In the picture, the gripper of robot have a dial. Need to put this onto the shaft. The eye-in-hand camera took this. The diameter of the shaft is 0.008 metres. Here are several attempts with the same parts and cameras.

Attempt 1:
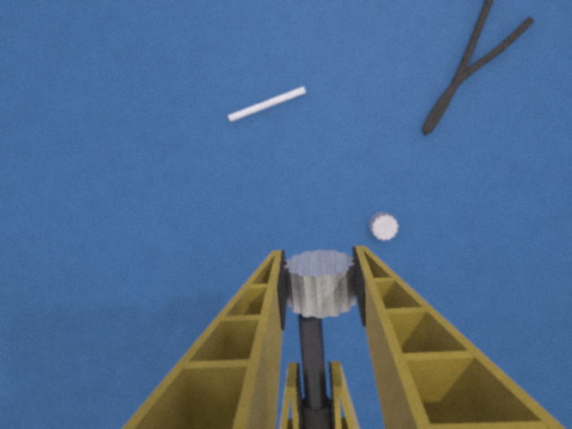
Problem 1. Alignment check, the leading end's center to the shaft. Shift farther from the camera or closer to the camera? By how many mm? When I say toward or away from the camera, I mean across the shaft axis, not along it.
Farther, 1.4 mm
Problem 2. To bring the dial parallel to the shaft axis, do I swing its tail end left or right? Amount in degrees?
0°
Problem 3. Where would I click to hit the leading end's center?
(321, 300)
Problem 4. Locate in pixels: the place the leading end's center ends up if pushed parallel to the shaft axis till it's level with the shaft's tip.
(322, 317)

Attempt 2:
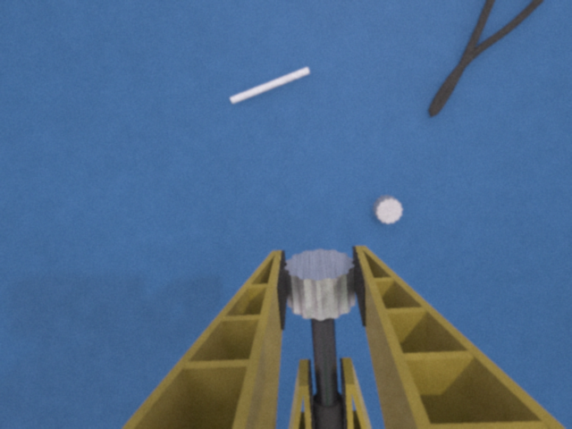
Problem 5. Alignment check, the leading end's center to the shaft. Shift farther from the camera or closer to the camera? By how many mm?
0.0 mm
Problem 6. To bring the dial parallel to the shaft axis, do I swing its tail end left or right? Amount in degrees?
0°
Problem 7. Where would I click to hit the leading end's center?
(321, 300)
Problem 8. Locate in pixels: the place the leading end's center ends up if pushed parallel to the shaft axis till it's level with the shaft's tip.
(322, 316)

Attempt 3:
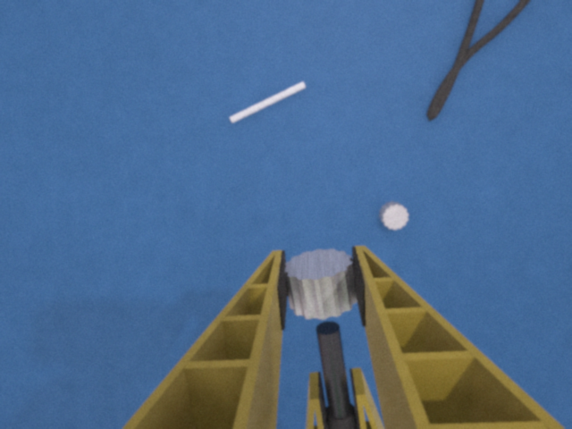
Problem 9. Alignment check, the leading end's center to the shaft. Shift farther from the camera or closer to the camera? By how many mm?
Closer, 0.1 mm
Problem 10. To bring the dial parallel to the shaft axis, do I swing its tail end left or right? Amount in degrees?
Right, 1°
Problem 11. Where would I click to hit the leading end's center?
(323, 300)
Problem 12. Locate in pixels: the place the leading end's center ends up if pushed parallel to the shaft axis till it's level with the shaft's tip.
(327, 327)

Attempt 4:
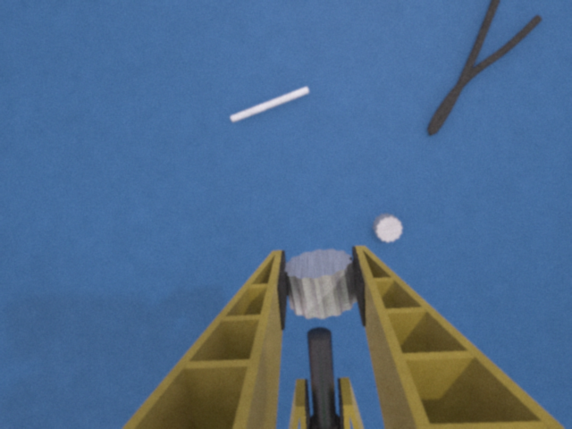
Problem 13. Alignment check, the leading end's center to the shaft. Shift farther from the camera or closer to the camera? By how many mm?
Closer, 3.7 mm
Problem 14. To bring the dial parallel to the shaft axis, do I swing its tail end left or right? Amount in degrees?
Right, 6°
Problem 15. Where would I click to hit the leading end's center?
(323, 300)
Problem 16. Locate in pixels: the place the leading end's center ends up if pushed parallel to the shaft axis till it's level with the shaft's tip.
(325, 327)

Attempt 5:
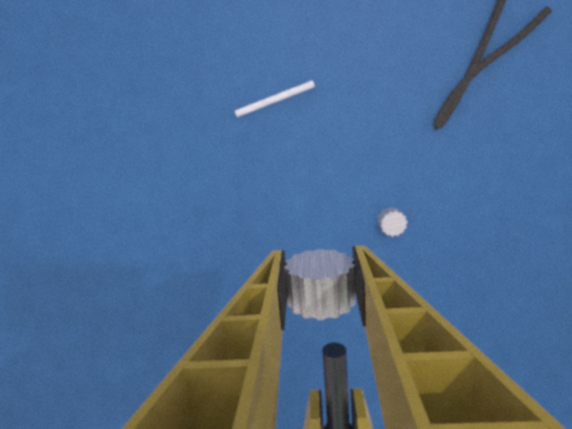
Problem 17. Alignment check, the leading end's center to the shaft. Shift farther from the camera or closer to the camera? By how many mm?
Closer, 3.7 mm
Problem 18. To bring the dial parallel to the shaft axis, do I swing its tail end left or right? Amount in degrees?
0°
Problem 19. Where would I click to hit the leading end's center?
(321, 300)
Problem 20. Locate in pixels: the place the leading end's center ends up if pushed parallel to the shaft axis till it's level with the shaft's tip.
(324, 343)

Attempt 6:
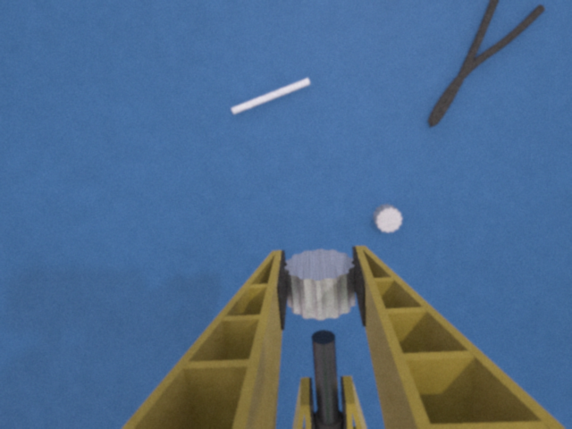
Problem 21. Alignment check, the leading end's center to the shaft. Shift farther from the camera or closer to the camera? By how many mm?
Farther, 0.1 mm
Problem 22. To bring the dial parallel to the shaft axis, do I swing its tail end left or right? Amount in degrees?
0°
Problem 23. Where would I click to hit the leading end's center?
(321, 300)
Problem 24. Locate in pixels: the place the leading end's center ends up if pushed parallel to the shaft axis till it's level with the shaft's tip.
(323, 337)

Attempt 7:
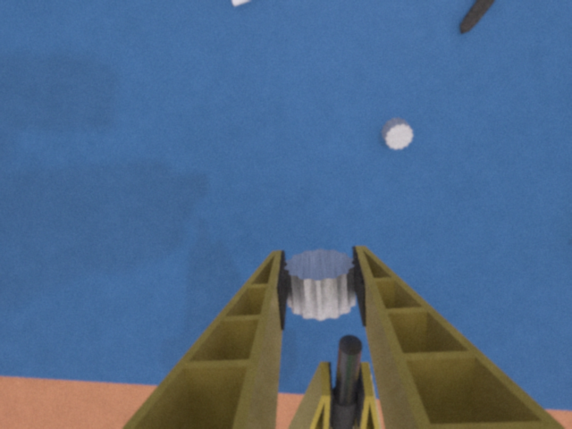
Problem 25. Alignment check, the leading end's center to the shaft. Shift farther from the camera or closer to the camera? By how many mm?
Closer, 4.7 mm
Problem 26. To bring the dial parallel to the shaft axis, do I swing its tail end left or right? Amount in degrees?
Right, 6°
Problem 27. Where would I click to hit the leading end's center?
(321, 300)
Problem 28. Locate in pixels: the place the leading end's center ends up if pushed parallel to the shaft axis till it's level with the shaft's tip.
(320, 329)

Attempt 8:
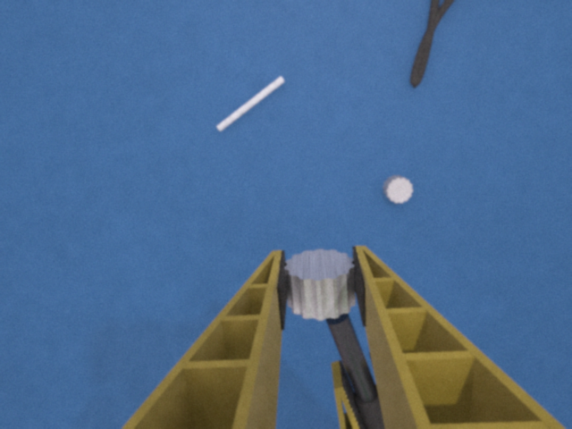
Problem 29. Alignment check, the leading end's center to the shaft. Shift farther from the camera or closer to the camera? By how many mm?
Farther, 1.9 mm
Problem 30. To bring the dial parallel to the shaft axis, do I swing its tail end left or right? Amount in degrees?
Left, 16°
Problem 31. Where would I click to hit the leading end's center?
(321, 300)
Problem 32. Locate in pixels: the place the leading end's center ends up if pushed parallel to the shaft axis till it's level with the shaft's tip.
(330, 323)
